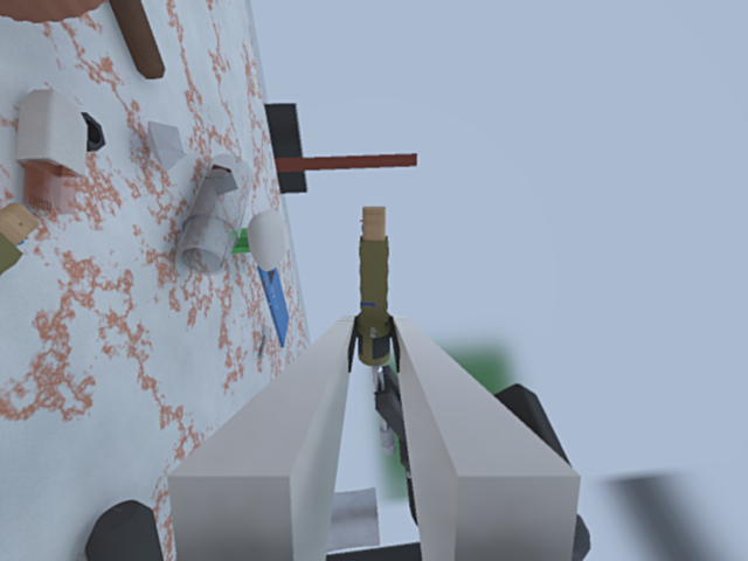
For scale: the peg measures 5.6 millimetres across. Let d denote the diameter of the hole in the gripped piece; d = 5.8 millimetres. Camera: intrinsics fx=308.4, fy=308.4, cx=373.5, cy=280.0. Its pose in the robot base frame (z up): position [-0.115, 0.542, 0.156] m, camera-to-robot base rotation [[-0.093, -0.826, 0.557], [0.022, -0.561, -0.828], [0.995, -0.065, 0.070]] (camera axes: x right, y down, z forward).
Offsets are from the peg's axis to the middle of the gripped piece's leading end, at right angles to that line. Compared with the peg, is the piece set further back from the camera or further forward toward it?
Further forward
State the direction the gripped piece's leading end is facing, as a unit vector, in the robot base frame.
[-0.47, -0.88, -0.02]
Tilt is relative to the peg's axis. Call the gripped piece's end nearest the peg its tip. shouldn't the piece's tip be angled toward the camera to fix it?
no
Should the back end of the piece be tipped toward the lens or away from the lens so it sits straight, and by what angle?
Toward the lens, 8°
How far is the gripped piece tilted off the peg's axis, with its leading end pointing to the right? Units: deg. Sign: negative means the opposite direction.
-7
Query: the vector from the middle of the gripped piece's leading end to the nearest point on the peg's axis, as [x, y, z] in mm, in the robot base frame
[1.5, -0.5, 0.2]
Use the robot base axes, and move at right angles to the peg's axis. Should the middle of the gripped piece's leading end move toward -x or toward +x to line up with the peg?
+x
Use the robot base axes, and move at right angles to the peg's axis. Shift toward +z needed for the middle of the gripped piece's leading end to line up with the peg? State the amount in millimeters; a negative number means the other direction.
0.2
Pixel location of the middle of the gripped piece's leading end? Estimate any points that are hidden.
(374, 355)
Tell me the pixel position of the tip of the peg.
(376, 367)
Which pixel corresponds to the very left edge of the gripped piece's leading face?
(357, 356)
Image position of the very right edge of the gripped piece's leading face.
(389, 354)
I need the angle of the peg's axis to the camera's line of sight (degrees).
38°
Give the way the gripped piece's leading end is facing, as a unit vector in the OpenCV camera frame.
[0.00, 0.89, 0.46]
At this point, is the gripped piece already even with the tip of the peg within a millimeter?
no
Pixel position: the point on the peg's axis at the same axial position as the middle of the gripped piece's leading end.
(374, 353)
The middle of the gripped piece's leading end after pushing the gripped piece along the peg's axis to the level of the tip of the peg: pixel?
(376, 370)
